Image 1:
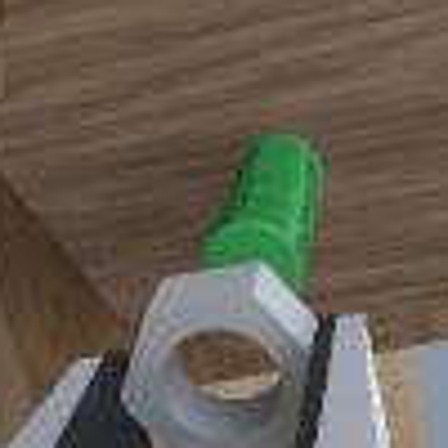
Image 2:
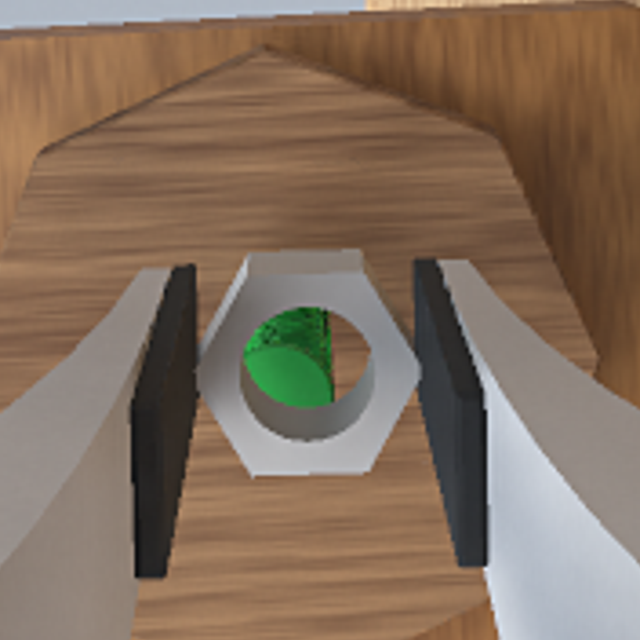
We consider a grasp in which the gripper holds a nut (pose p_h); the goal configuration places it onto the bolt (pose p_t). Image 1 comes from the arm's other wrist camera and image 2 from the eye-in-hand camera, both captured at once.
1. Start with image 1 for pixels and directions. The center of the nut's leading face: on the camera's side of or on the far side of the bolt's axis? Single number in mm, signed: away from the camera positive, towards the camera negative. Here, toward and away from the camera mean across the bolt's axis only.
+8
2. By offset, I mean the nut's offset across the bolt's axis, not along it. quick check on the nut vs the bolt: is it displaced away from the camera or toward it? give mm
away from the camera, 8 mm
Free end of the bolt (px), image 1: (250, 270)
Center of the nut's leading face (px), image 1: (232, 347)
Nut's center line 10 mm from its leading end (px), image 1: (220, 384)
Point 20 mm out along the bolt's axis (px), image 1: (228, 338)
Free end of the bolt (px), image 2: (278, 399)
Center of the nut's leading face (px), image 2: (306, 344)
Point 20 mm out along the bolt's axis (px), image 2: (276, 466)
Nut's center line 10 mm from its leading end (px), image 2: (307, 374)
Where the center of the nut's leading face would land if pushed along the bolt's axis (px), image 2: (306, 331)
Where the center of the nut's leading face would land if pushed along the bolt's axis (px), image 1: (238, 330)
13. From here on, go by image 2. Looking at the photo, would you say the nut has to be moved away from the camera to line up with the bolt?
Yes
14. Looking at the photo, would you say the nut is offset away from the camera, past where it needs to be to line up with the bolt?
No
